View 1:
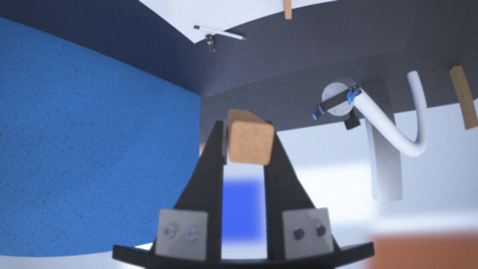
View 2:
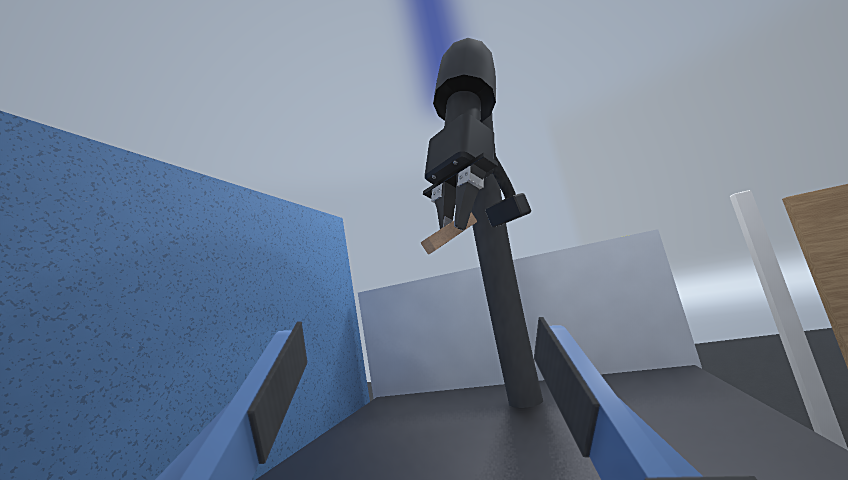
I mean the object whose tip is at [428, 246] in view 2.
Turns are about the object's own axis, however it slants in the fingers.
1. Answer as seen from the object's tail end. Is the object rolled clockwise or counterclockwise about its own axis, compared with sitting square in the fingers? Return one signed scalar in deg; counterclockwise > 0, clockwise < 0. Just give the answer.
-7

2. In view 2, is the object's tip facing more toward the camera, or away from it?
toward

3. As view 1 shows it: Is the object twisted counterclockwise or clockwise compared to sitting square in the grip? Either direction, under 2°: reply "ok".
clockwise

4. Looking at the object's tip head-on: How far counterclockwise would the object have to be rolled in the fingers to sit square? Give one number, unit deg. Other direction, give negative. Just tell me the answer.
-7
